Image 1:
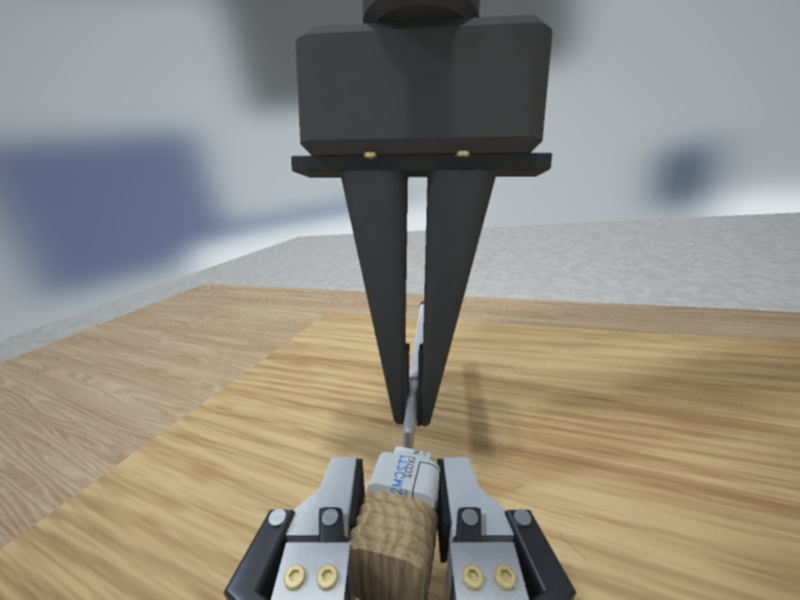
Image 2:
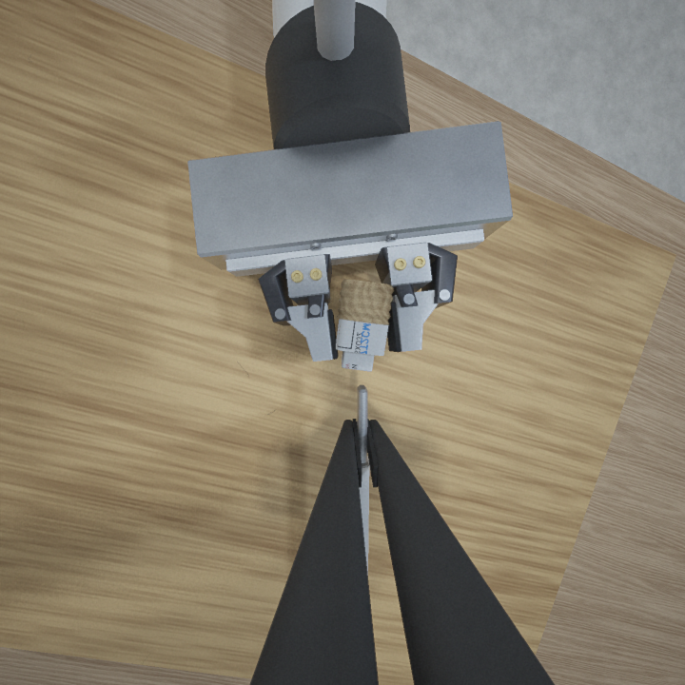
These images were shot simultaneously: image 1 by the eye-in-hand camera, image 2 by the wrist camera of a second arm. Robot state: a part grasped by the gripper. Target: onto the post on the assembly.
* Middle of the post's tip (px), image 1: [407, 441]
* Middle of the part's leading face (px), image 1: [413, 470]
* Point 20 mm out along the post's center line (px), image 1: [402, 485]
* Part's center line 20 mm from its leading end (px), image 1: [400, 519]
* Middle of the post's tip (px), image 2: [362, 387]
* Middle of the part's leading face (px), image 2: [355, 365]
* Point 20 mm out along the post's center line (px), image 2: [362, 344]
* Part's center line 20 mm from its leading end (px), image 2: [361, 323]
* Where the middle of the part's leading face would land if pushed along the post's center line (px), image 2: [355, 384]
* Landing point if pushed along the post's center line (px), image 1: [415, 451]
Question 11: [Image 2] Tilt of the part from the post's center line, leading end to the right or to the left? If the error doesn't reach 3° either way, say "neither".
Left
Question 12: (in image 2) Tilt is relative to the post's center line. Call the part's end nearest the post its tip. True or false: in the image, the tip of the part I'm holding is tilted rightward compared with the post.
False
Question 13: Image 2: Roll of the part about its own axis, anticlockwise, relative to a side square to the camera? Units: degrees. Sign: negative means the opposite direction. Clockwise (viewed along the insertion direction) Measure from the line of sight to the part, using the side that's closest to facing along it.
4.5
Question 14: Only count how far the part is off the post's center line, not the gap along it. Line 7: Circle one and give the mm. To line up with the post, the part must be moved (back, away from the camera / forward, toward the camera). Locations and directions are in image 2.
Forward, toward the camera, 4.6 mm
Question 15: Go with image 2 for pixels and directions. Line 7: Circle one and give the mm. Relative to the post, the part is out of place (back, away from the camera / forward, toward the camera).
Back, away from the camera, 4.6 mm
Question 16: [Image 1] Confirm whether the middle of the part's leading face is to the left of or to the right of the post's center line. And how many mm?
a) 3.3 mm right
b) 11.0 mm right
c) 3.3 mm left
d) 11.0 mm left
a
